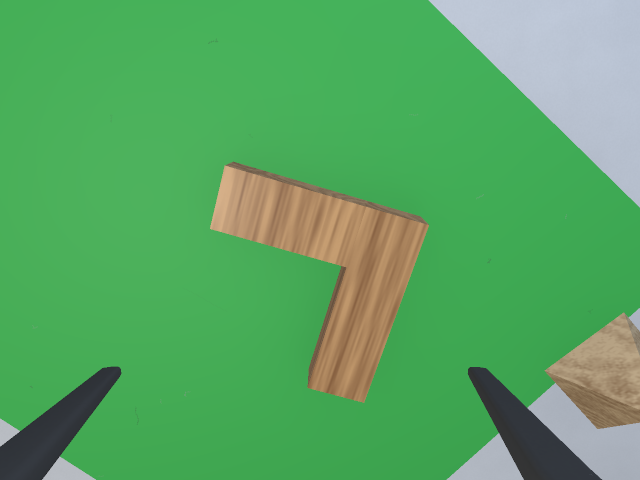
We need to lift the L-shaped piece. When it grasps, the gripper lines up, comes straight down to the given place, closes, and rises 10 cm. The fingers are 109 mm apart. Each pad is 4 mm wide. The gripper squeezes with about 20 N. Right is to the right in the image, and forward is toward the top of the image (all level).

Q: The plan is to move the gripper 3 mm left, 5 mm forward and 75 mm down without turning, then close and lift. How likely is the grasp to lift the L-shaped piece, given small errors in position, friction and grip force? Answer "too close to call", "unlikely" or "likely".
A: likely
